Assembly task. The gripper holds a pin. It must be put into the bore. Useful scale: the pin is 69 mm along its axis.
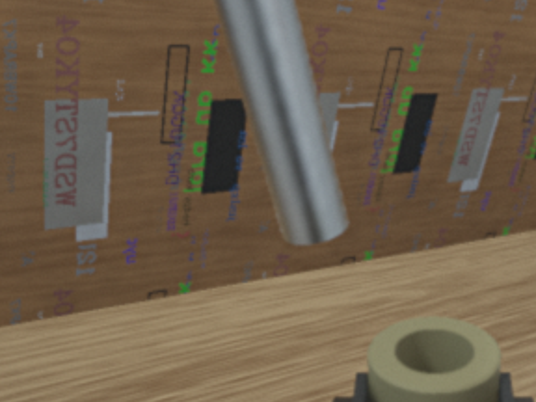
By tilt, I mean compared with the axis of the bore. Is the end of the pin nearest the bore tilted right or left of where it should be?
right

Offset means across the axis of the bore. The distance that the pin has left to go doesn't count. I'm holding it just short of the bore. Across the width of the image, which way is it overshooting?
To the left.

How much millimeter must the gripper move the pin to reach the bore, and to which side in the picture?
16.3 mm to the right

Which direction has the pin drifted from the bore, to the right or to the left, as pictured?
It has drifted to the left.

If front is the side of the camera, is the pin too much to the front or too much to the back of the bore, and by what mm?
Too much to the back, 18.2 mm.
